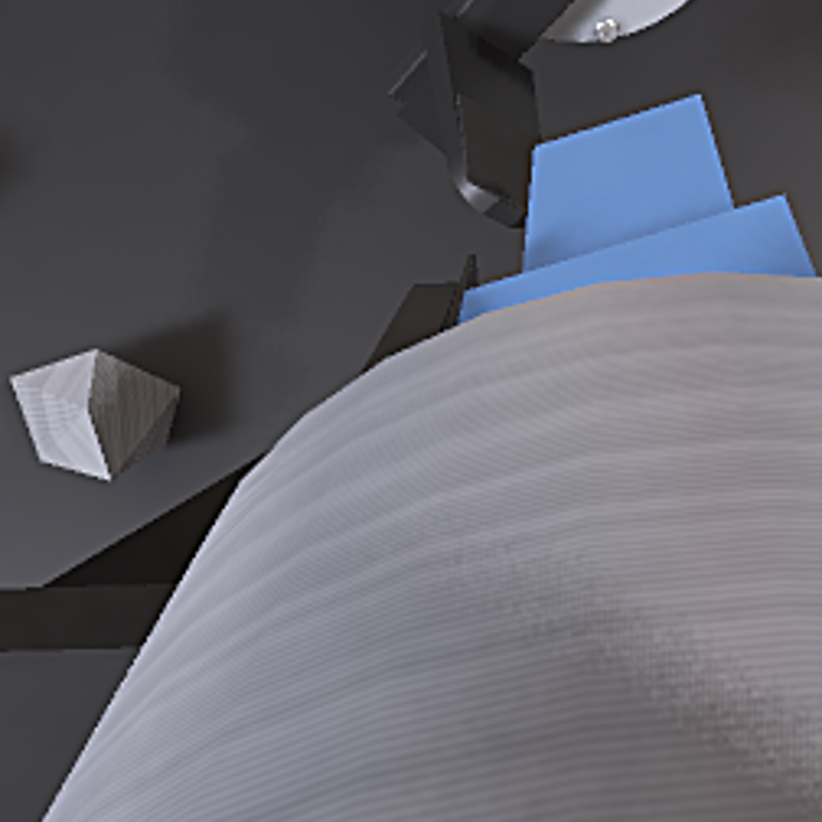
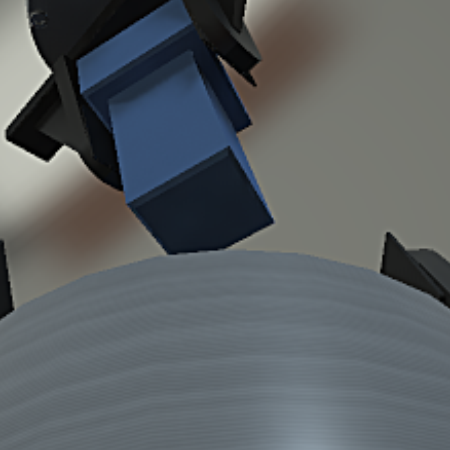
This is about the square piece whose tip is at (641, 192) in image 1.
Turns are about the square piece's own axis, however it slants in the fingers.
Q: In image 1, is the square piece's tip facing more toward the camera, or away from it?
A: Away
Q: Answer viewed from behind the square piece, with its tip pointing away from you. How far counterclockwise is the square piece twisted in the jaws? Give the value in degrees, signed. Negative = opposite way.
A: 17
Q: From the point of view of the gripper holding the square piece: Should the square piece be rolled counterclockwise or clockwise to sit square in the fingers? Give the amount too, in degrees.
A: Clockwise, 17 deg
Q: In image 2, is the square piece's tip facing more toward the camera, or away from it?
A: Toward
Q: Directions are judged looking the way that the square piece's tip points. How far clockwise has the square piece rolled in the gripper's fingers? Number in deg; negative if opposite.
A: -17
